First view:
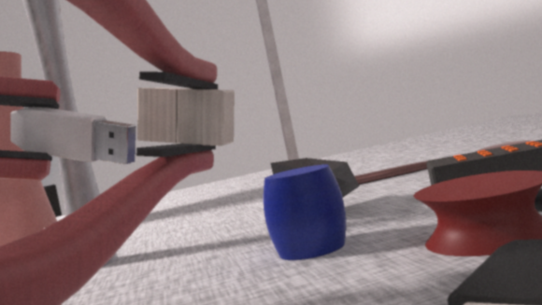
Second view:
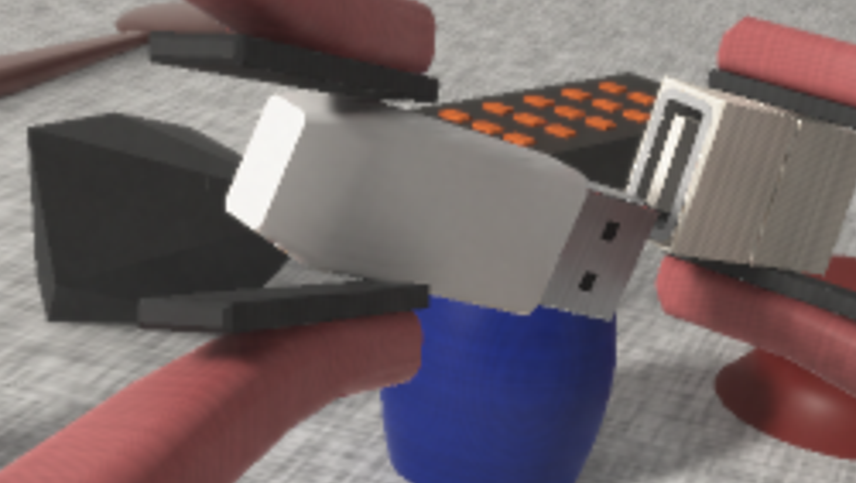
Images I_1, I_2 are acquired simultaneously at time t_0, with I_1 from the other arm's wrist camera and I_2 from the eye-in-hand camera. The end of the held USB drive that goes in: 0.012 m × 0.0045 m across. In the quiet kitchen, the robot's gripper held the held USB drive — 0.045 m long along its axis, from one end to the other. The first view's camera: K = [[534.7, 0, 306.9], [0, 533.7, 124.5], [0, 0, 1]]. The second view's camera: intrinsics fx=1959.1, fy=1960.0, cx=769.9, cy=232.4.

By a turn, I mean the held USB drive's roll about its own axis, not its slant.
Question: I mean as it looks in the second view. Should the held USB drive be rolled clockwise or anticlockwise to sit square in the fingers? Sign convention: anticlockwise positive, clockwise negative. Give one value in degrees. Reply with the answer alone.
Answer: 20.1
